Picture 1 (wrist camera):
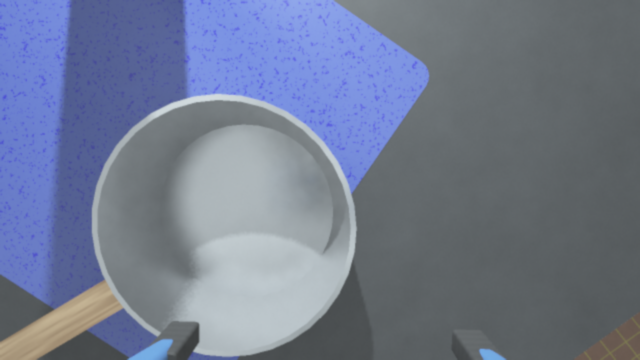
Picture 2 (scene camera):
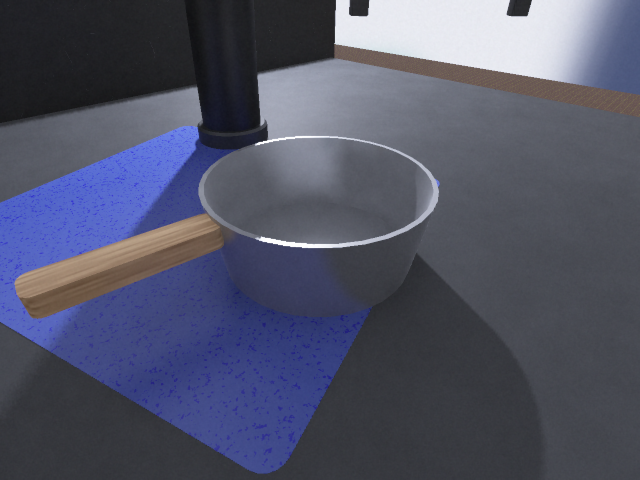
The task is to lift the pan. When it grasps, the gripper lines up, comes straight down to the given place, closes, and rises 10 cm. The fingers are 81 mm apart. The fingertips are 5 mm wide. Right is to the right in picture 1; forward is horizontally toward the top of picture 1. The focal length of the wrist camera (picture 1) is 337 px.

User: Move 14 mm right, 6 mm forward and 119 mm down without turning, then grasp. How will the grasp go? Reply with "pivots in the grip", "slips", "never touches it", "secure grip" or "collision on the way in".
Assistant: pivots in the grip

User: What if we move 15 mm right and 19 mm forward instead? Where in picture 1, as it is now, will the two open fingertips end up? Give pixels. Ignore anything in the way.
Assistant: [244, 274] and [501, 281]

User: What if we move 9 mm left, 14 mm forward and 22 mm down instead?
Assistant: [196, 266] and [407, 272]
